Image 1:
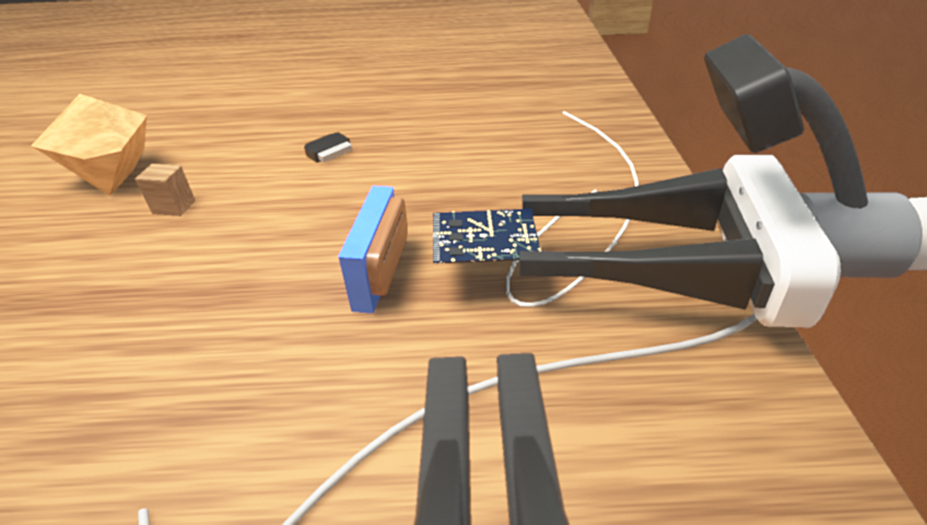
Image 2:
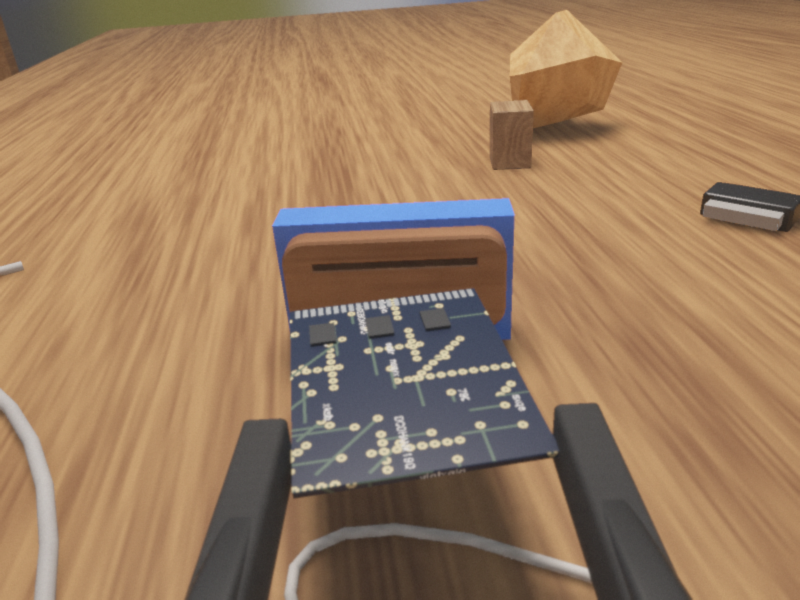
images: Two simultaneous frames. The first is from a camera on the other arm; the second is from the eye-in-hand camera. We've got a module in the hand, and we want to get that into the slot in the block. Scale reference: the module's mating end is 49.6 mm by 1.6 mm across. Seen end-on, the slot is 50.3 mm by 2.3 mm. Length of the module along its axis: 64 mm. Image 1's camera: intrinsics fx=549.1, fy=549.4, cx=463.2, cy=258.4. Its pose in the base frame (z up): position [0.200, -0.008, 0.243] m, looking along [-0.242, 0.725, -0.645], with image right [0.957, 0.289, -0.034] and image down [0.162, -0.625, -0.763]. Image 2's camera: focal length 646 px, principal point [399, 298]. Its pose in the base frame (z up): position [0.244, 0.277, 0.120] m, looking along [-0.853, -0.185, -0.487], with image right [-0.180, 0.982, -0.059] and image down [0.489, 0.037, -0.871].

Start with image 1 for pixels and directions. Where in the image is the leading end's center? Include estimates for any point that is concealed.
[433, 236]
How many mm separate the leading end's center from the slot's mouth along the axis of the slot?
25.7 mm
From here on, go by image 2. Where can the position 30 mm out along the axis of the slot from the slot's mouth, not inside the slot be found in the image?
[390, 315]
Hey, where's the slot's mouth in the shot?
[394, 265]
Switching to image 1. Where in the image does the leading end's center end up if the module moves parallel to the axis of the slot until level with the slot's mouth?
[392, 234]
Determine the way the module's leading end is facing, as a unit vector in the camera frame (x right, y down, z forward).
[-1.00, 0.04, -0.01]
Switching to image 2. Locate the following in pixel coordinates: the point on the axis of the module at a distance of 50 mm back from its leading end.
[416, 424]
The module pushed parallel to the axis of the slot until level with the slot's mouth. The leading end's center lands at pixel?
[387, 260]
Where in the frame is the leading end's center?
[383, 302]
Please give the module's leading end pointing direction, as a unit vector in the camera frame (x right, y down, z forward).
[-0.15, -0.48, 0.86]
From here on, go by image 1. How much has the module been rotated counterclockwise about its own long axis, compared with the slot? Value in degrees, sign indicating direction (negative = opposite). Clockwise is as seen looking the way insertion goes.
0
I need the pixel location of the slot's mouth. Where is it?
[393, 234]
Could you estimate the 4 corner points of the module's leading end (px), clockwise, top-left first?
[433, 213], [433, 215], [433, 263], [432, 261]
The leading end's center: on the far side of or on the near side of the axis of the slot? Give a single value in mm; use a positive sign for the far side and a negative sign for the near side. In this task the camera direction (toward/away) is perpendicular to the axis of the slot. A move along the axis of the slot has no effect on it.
-2.6
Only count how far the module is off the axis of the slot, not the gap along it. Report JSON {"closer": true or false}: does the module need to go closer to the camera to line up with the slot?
{"closer": false}
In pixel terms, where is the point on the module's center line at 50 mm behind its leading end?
[513, 233]
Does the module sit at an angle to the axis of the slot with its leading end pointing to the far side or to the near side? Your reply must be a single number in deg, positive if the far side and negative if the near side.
-8
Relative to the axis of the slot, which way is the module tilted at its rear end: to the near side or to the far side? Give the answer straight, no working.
far side
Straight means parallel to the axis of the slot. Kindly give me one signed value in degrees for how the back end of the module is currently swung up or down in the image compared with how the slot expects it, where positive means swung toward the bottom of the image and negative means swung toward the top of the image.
-6°
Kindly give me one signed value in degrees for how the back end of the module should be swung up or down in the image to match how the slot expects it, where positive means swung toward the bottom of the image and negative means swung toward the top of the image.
+6°
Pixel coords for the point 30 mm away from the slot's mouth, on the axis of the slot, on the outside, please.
[440, 237]
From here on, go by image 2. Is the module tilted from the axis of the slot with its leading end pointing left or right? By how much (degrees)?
left, 10°
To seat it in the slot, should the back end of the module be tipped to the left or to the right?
left
